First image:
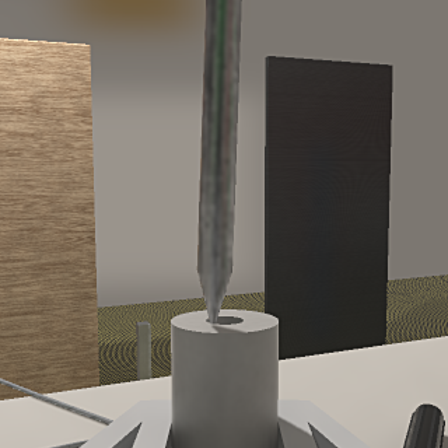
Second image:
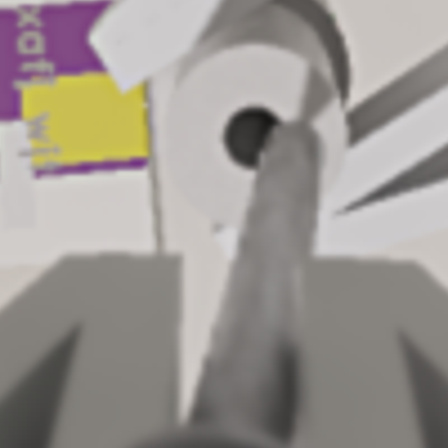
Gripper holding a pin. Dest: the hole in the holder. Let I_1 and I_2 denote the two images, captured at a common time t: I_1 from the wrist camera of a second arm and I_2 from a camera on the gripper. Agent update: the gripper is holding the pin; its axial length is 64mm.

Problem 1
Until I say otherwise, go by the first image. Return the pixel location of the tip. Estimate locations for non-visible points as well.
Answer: (212, 323)
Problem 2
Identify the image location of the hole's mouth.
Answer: (224, 320)
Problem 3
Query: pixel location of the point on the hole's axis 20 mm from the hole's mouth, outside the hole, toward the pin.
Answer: (224, 112)
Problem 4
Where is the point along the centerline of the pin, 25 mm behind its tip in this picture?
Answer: (221, 55)
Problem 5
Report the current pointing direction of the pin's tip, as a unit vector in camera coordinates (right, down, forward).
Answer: [-0.03, 1.00, 0.04]
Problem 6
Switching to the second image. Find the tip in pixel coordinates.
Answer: (297, 134)
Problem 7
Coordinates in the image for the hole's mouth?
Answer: (254, 137)
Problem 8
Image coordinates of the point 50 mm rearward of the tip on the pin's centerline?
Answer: (244, 406)
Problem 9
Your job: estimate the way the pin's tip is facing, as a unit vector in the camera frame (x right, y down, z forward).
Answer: [0.07, 0.03, 1.00]
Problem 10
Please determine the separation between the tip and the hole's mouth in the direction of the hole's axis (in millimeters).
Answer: 0 mm
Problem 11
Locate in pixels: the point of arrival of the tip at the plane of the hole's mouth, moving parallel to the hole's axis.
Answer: (297, 133)
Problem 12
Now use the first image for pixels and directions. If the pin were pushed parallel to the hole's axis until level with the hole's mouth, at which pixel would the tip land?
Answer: (212, 325)
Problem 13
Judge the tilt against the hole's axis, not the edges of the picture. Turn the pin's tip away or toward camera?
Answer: away
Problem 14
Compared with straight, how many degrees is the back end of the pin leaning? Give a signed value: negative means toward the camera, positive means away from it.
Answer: +3°
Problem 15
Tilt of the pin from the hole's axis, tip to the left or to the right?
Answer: left
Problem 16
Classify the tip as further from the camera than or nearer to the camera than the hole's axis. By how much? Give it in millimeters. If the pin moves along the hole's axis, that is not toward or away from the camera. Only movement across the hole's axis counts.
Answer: nearer, 2 mm
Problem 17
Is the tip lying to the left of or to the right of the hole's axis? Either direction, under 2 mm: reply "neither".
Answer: neither
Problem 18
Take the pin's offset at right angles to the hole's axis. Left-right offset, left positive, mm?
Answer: 1 mm
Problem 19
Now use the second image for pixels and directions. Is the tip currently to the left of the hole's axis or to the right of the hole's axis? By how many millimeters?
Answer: right, 2 mm
